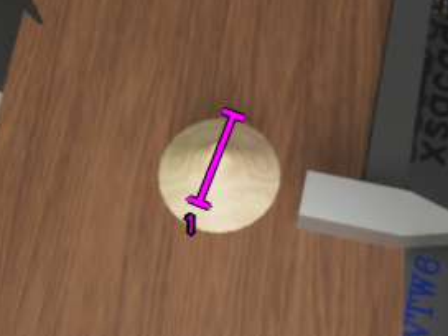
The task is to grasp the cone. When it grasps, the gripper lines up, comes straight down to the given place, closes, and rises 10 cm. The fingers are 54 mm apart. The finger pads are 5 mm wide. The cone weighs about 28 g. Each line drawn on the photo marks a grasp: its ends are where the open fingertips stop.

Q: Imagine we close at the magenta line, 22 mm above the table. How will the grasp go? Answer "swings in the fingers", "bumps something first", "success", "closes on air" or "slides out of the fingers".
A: slides out of the fingers
